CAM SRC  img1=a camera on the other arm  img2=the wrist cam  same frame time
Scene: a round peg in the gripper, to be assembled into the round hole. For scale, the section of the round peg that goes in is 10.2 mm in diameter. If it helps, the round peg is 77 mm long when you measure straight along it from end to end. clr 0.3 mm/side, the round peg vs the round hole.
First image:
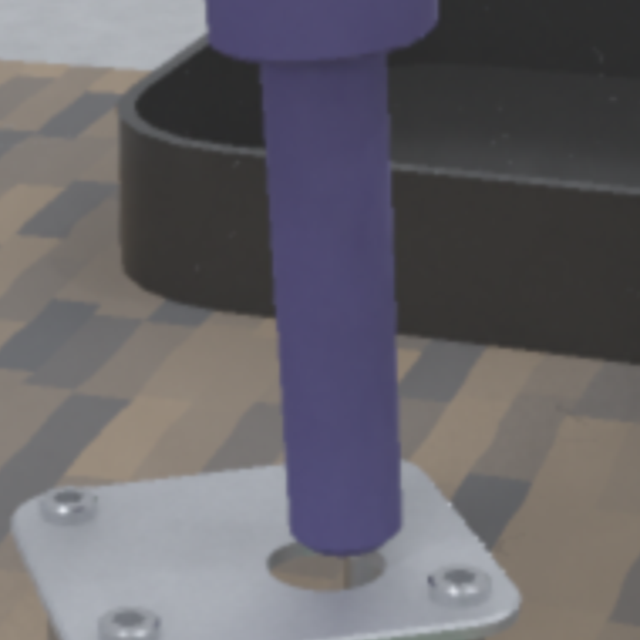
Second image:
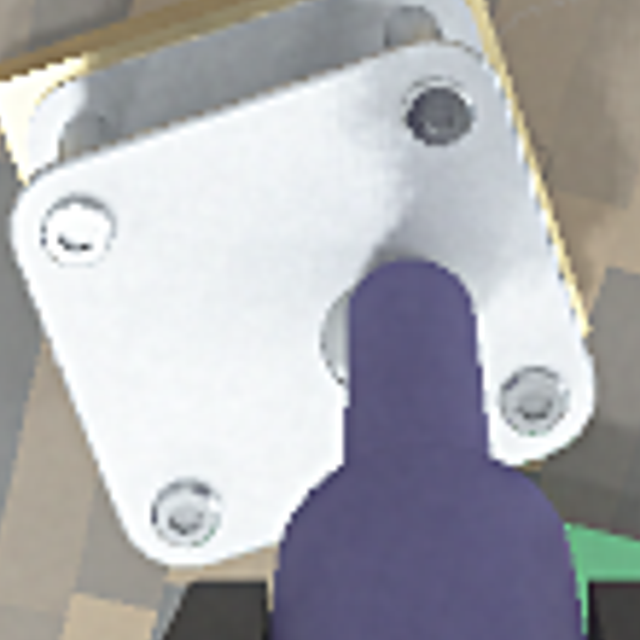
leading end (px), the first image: (346, 538)
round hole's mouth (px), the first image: (326, 564)
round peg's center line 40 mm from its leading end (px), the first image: (325, 102)
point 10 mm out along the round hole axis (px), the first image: (328, 462)
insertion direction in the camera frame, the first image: [0.04, 0.85, 0.53]
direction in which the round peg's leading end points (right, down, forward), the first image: [0.10, 0.85, 0.52]
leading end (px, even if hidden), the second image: (410, 313)
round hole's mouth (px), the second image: (387, 338)
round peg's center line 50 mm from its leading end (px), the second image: (425, 606)
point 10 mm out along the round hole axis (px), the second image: (397, 386)
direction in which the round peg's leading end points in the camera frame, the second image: [0.00, -0.32, 0.95]
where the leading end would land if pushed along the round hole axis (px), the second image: (409, 307)
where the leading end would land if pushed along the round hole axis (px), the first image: (346, 551)
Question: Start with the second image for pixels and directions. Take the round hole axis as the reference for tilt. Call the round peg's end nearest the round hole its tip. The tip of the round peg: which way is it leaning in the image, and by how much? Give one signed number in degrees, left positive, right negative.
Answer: -4°
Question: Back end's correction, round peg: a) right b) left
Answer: a
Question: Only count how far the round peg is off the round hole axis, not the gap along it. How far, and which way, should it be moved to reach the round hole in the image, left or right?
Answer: 2 mm left
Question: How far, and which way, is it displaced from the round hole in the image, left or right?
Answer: 2 mm right
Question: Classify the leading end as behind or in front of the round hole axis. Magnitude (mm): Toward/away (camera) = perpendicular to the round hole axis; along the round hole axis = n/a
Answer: in front, 2 mm
